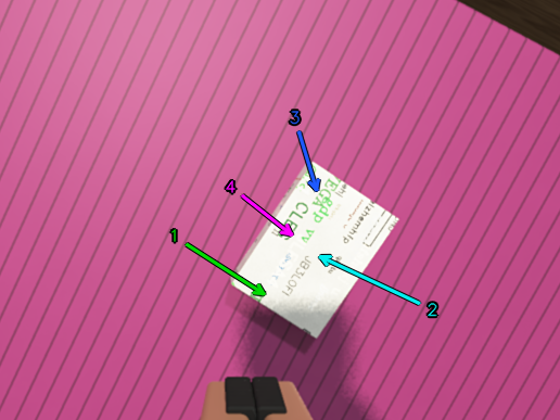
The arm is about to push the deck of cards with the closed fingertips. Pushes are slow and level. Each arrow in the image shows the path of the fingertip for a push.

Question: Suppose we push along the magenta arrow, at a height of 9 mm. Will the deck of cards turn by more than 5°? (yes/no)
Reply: no
